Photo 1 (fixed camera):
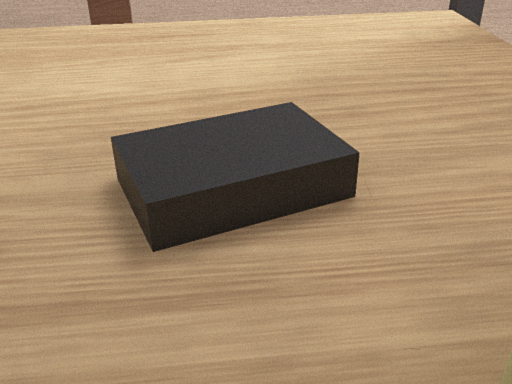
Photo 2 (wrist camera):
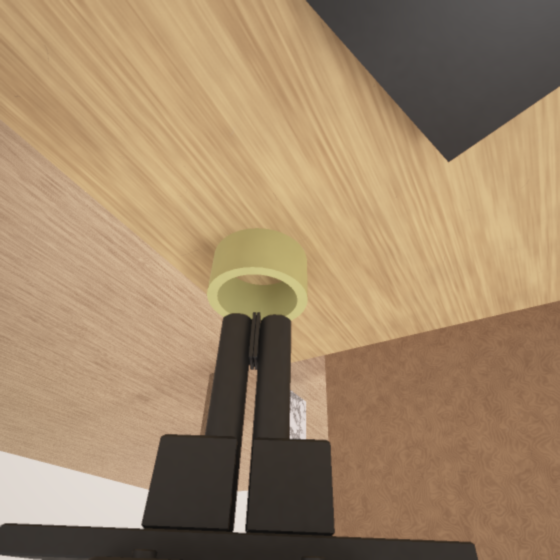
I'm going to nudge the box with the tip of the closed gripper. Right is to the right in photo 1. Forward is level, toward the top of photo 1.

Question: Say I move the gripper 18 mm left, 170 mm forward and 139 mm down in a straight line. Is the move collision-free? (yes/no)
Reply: yes
